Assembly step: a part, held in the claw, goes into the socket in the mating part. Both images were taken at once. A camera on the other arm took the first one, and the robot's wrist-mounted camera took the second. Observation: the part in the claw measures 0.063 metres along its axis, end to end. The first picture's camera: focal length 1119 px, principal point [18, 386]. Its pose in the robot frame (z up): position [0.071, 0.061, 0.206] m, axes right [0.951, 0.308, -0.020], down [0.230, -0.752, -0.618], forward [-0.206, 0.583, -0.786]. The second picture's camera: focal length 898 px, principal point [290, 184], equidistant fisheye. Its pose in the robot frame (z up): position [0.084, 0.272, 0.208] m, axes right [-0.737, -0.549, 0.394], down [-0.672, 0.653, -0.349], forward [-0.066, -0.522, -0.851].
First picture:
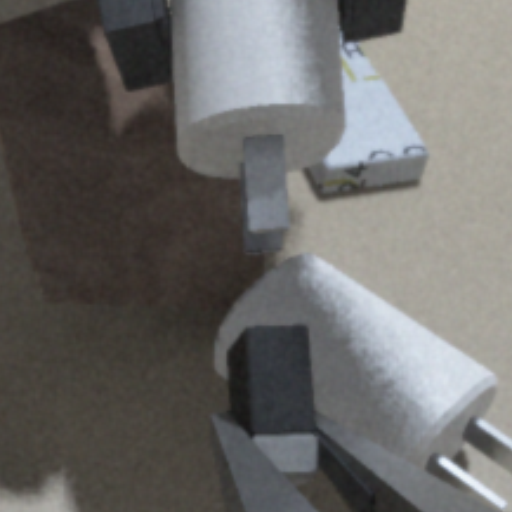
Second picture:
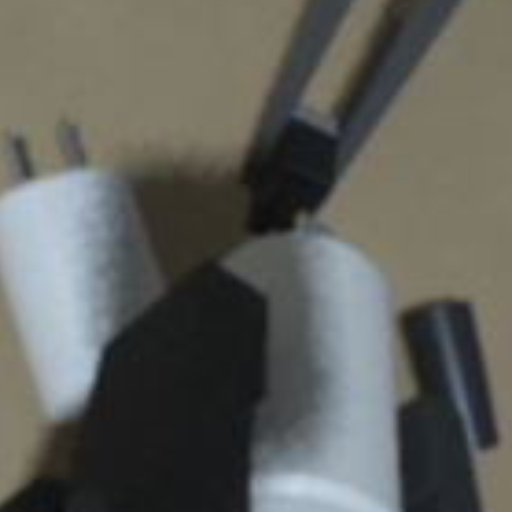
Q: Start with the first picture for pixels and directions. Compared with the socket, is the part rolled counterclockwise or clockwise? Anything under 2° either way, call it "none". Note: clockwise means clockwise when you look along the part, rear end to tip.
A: clockwise

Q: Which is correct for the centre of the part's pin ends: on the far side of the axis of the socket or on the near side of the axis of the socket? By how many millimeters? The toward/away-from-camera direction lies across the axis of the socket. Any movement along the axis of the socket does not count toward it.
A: 4 mm to the near side

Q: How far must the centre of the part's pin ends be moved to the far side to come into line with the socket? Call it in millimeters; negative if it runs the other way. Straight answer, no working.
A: 4

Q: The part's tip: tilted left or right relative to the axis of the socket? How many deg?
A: 0.5° left

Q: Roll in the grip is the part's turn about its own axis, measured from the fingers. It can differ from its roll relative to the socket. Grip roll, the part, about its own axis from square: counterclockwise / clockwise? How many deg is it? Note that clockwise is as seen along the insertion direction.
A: 6.2° counterclockwise

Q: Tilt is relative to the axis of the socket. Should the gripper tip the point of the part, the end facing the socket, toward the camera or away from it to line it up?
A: Toward the camera

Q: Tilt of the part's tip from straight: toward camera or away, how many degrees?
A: Away, 2.5°

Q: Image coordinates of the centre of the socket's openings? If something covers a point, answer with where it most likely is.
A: [265, 337]

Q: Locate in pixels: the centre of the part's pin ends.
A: [266, 242]

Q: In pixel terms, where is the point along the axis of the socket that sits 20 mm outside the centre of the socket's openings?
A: [257, 222]

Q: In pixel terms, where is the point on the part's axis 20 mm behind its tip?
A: [258, 126]

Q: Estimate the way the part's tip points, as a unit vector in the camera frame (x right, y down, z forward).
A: [0.03, 0.99, -0.14]

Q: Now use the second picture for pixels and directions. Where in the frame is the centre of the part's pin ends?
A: [292, 245]

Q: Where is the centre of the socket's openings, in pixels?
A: [288, 209]

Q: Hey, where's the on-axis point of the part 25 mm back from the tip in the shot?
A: [286, 347]

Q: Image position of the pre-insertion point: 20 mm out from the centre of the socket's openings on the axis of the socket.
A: [280, 281]

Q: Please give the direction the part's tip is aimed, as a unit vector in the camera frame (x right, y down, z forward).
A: [0.04, -0.55, 0.83]

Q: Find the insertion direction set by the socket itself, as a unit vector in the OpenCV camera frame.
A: [0.06, -0.58, 0.81]

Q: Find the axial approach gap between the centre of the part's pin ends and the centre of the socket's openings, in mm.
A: 15

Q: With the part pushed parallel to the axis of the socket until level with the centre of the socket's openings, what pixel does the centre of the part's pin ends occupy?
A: [297, 193]

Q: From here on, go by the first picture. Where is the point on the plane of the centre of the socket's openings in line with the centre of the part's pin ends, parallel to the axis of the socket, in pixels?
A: [272, 332]
